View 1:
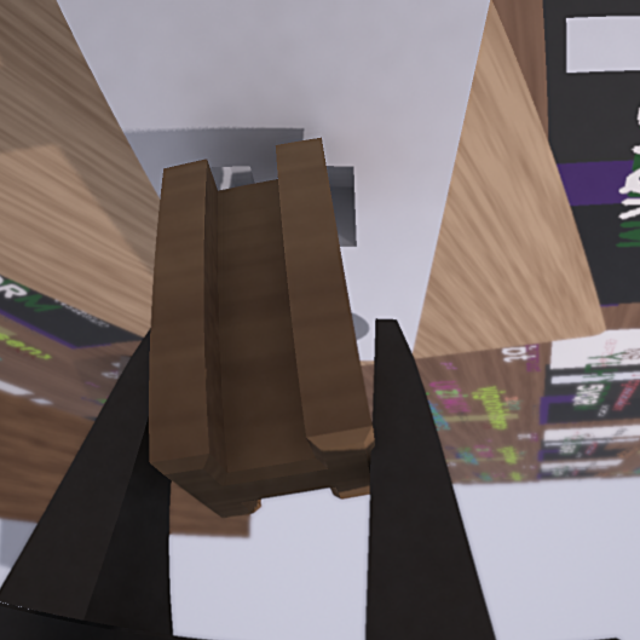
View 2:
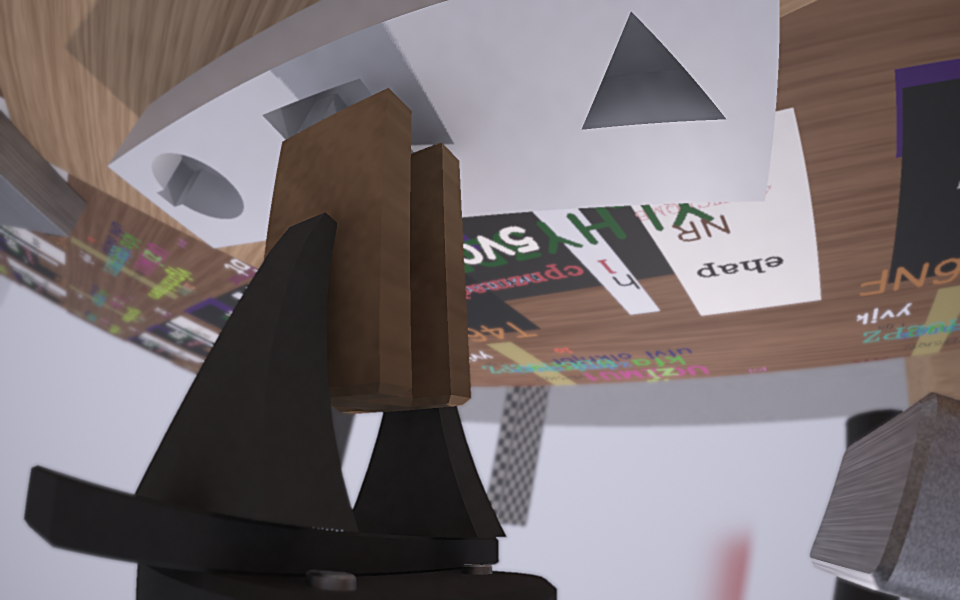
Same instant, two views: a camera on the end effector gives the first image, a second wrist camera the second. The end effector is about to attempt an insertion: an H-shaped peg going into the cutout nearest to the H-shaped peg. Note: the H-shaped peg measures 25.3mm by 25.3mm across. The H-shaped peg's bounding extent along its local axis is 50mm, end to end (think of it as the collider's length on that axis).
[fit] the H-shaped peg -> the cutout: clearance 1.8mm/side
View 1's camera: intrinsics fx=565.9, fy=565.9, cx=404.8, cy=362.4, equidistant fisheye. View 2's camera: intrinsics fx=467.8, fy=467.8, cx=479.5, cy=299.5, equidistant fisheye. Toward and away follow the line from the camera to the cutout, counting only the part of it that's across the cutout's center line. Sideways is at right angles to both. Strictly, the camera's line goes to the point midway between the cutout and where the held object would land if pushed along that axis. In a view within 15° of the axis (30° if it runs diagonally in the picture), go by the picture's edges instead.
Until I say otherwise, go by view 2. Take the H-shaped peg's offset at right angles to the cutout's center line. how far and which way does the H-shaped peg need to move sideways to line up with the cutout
5.6 mm left
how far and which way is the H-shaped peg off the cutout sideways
5.6 mm right
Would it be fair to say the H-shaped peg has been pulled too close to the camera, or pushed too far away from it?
pulled
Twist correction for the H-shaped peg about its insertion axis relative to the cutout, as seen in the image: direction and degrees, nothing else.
clockwise 2°
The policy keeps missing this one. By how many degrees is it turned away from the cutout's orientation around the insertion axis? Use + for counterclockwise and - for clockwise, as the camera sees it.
2°
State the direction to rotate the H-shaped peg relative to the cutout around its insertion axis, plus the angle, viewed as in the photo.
clockwise, 2°
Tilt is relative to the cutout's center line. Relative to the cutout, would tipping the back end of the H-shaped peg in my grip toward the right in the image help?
No
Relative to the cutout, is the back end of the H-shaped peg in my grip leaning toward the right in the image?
Yes
